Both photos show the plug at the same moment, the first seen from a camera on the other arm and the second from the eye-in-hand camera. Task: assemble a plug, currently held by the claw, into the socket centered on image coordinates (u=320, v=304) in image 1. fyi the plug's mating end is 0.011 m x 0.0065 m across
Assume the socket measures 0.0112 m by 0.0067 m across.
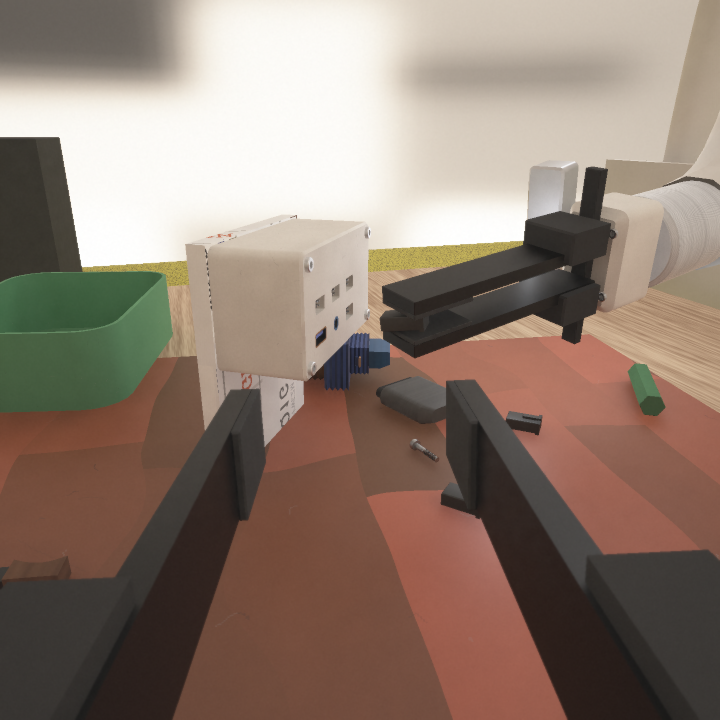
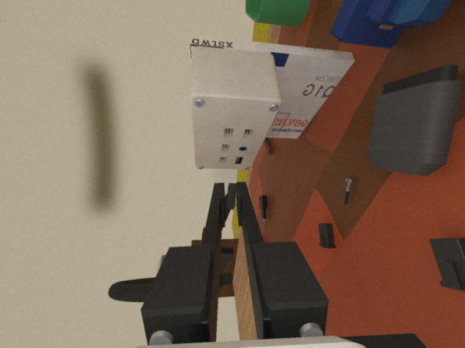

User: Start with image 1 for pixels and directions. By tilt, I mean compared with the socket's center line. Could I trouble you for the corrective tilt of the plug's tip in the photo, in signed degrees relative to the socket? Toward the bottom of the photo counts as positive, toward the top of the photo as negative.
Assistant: -7°

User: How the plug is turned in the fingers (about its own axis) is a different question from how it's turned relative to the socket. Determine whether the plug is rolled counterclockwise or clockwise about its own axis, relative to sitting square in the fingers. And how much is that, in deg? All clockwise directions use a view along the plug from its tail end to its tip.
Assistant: Clockwise, 6°

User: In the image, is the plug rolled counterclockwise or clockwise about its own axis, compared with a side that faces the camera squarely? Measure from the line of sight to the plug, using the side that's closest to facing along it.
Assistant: Counterclockwise

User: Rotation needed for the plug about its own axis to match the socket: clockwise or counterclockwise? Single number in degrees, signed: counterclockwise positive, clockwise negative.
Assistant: -2

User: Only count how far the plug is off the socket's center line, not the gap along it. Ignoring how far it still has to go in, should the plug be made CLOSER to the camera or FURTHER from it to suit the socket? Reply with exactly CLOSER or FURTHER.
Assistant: CLOSER

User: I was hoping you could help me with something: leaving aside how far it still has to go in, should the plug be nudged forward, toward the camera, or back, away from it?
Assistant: forward

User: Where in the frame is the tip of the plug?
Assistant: [383, 320]

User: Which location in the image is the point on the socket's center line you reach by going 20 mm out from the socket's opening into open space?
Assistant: [363, 308]

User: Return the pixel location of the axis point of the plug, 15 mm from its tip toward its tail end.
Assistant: [416, 319]

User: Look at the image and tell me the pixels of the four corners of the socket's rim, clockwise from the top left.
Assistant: [315, 300], [324, 294], [324, 308], [315, 315]

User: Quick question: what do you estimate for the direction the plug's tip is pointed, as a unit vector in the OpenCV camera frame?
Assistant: [-0.95, 0.02, 0.31]

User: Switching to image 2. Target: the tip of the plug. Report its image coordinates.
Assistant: [232, 185]

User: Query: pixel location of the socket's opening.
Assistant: [223, 160]

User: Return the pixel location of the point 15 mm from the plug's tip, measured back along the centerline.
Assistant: [230, 202]

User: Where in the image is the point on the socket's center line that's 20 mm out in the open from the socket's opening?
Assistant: [223, 180]

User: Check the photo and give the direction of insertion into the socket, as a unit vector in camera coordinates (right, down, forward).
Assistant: [-0.04, -0.91, 0.41]

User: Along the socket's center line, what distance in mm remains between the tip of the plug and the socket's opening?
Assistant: 27.2 mm

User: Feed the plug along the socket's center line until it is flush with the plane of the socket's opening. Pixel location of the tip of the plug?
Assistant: [230, 157]

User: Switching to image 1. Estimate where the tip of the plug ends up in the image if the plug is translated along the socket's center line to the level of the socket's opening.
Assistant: [324, 315]
